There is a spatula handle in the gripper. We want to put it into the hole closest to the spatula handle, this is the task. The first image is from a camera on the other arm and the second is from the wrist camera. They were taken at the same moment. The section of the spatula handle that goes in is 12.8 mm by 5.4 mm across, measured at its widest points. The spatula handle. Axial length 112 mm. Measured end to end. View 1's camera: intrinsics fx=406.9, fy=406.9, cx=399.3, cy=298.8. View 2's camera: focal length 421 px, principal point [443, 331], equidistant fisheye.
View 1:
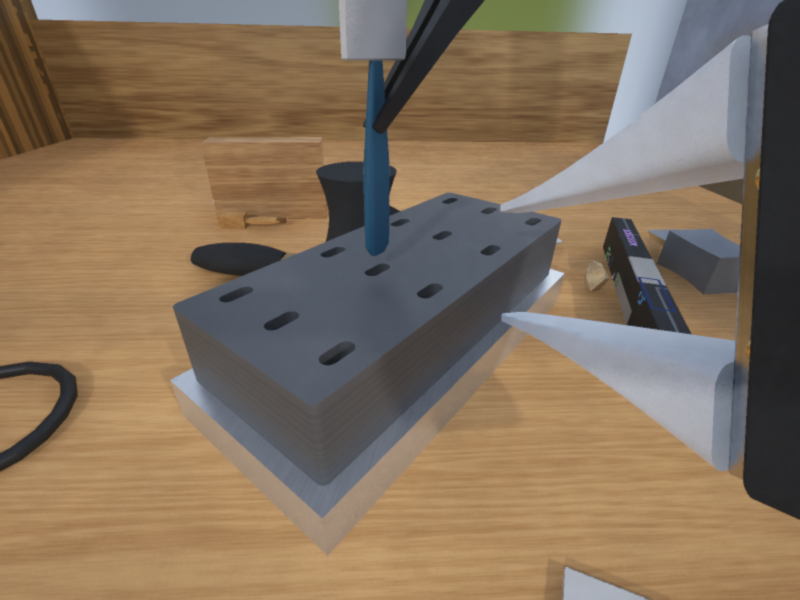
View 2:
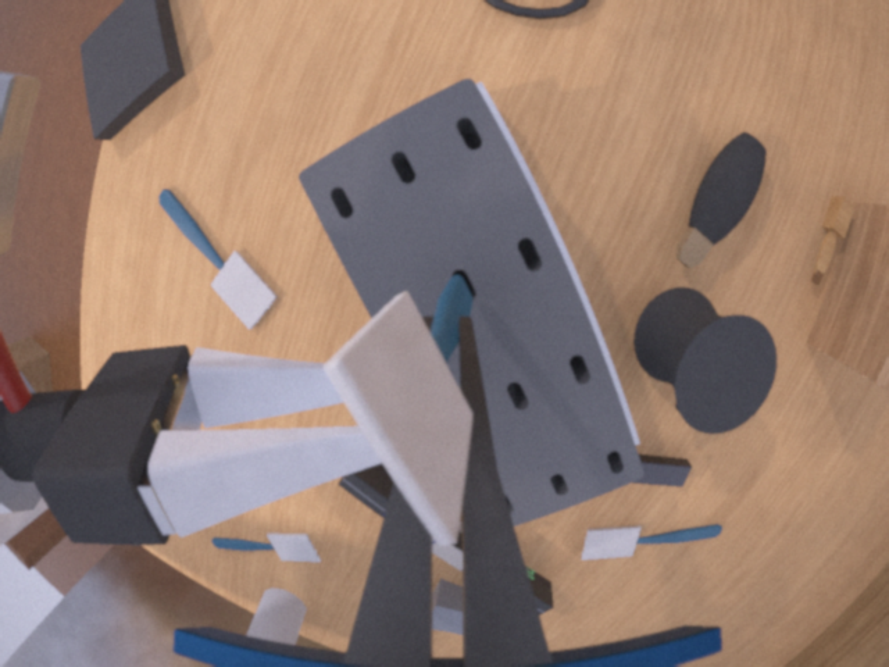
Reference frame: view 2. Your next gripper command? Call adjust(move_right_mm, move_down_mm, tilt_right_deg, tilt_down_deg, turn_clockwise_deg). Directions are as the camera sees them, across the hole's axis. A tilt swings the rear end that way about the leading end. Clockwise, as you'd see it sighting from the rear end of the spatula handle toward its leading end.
adjust(0.1, 0.1, 0, 0, 0)

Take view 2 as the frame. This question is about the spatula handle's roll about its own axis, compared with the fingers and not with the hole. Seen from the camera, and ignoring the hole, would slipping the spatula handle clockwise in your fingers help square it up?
Yes

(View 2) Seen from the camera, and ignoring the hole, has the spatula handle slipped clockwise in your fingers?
No
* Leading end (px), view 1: [377, 252]
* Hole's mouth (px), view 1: [377, 269]
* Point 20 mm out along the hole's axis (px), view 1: [377, 227]
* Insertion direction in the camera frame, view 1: [-0.02, 0.85, 0.52]
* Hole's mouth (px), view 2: [463, 285]
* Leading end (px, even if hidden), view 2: [462, 289]
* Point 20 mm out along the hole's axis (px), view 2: [459, 296]
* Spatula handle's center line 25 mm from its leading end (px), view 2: [456, 304]
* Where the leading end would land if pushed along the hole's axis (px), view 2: [463, 285]
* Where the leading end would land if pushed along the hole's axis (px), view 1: [377, 269]
